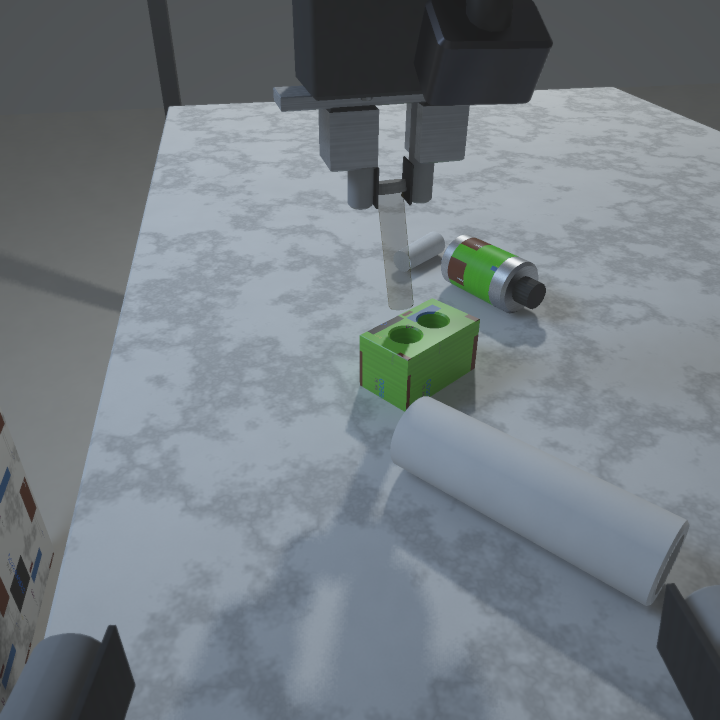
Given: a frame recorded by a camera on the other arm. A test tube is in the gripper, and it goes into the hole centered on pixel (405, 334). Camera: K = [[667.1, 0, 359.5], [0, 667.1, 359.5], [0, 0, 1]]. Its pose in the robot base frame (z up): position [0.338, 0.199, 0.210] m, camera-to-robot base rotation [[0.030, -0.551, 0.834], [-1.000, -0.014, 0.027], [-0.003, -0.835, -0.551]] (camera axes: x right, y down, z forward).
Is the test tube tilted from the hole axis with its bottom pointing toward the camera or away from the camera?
Toward

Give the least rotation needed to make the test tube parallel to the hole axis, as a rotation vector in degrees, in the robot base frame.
[7, -13, 0]

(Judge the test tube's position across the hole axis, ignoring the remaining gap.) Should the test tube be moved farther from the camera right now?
No

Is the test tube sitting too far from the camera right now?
Yes

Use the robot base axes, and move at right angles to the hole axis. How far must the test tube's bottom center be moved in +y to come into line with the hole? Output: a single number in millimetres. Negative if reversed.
-2.5

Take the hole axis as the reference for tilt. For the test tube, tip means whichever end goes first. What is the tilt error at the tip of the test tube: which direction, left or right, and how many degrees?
Right, 7.4°

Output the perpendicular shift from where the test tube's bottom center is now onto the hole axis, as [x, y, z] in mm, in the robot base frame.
[-7.7, -2.5, 0.0]

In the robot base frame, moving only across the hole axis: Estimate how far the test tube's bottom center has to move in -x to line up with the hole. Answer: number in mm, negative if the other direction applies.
+7.7

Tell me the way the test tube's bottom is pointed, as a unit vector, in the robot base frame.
[-0.22, -0.12, -0.97]
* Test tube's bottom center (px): x=401, y=306
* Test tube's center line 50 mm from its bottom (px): x=391, y=208
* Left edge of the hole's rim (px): x=389, y=333
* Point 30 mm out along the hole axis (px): x=407, y=282
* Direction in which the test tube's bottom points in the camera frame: [0.12, 0.93, 0.35]
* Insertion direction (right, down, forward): [0.00, 0.83, 0.55]
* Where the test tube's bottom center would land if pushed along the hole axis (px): x=400, y=326
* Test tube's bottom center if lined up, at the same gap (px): x=406, y=314
